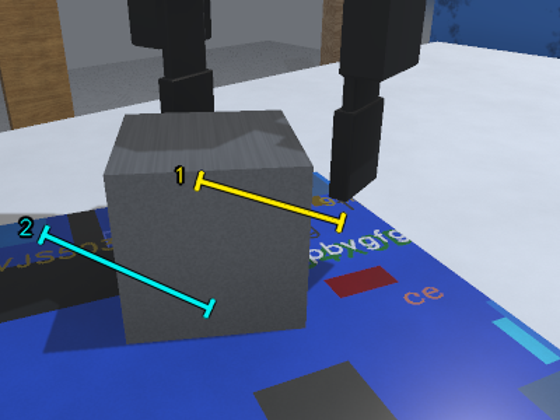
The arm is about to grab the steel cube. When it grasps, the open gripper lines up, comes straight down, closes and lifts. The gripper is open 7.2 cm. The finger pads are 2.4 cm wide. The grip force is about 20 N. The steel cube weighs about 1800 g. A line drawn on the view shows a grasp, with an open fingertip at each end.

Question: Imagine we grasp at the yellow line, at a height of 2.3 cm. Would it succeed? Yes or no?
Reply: No
